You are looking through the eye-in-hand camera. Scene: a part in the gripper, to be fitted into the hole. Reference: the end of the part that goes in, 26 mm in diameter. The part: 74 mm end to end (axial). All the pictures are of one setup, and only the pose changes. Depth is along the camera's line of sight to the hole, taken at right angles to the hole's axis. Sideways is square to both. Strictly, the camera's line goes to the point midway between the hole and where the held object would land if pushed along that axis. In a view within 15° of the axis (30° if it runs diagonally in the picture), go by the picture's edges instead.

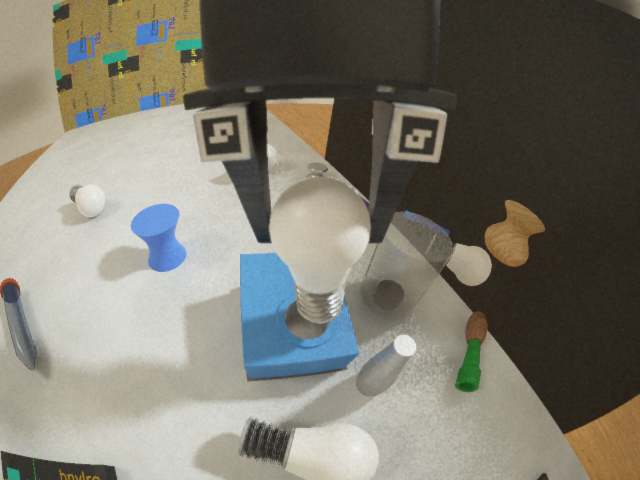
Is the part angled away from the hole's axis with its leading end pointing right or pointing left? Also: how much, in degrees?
12° right
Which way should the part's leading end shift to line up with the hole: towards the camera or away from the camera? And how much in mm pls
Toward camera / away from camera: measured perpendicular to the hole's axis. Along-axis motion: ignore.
3 mm towards
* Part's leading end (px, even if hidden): [320, 305]
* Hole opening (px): [307, 318]
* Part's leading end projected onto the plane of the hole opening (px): [316, 316]

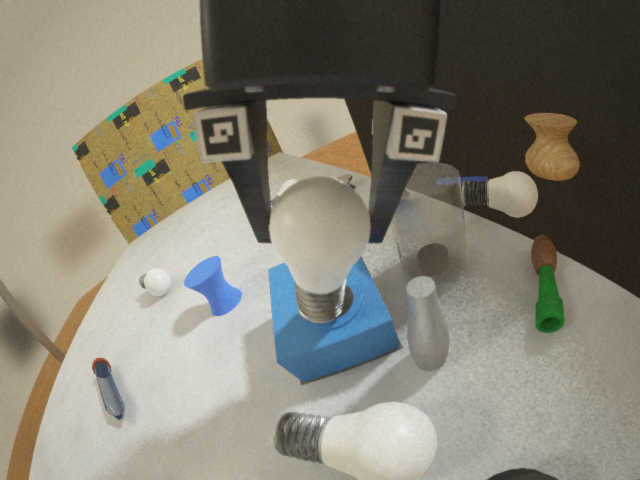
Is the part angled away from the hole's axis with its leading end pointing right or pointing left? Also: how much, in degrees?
20° left
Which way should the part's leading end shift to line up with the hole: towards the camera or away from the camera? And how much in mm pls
4 mm away
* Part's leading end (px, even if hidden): [320, 305]
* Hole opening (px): [331, 300]
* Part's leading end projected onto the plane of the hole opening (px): [323, 311]

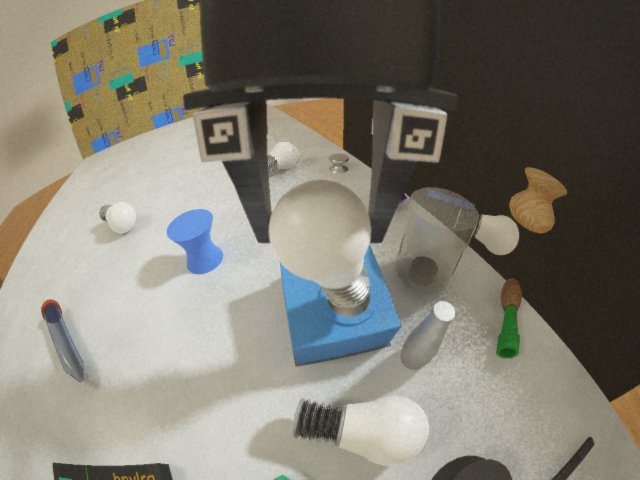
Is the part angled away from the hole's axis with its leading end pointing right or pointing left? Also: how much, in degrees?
18° right
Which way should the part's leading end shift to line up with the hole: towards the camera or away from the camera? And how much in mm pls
2 mm away
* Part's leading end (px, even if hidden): [349, 289]
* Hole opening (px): [348, 297]
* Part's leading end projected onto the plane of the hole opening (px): [346, 300]

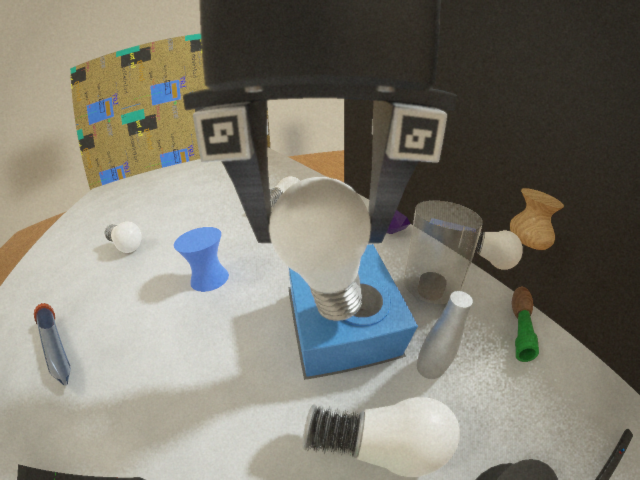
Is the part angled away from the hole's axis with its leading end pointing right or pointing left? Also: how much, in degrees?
11° right
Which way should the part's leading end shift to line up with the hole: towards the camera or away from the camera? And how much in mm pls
11 mm away
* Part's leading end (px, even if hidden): [339, 302]
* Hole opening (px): [361, 299]
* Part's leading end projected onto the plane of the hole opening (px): [339, 311]

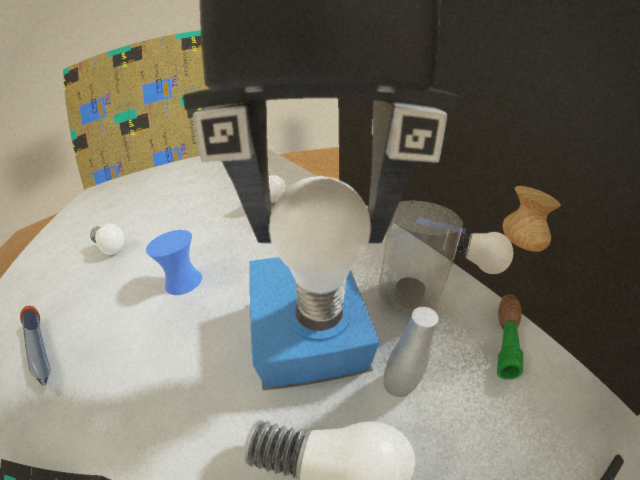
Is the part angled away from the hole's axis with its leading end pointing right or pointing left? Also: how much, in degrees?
0°
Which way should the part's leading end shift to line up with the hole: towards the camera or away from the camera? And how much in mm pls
3 mm towards
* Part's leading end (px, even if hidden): [320, 303]
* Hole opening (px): [319, 310]
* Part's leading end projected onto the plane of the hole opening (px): [320, 307]

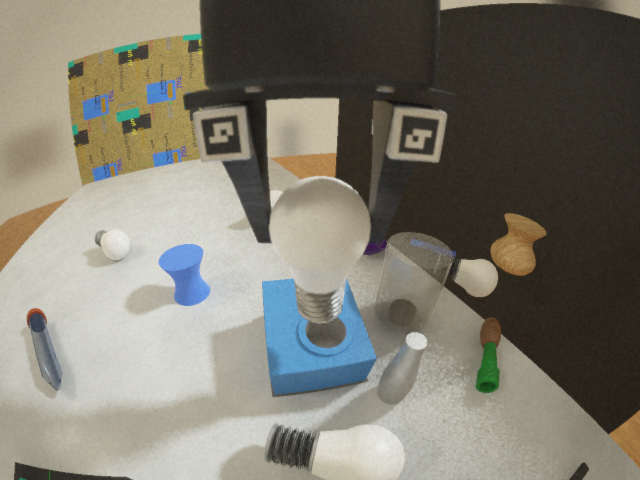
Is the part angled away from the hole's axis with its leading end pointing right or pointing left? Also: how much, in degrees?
3° right
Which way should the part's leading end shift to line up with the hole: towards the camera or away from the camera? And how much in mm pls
4 mm away
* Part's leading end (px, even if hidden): [320, 305]
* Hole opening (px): [326, 330]
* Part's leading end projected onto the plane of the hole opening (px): [317, 334]

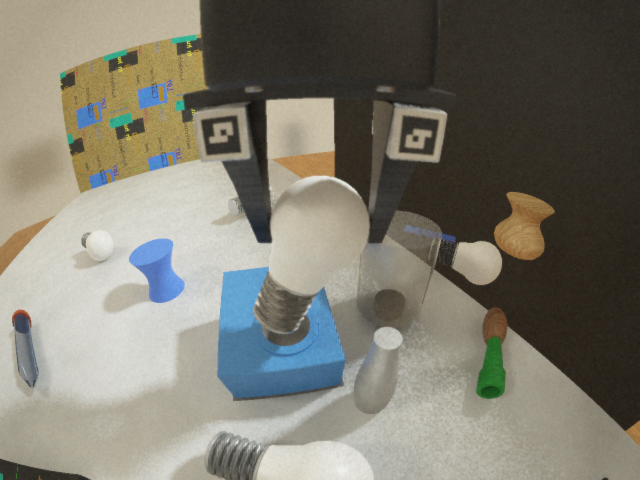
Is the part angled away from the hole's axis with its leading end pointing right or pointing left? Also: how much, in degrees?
29° left
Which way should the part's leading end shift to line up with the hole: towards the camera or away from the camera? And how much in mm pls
3 mm away
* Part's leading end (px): [276, 317]
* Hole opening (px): [285, 325]
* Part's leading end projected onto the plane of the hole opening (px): [279, 330]

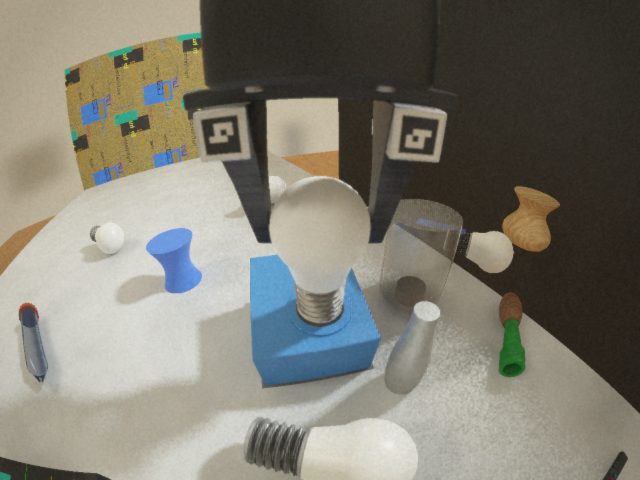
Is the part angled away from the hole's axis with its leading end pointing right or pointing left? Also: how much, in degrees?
0°
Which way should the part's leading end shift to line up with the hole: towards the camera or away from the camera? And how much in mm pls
0 mm
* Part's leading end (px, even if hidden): [320, 305]
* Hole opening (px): [320, 306]
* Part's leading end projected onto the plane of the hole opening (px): [320, 306]
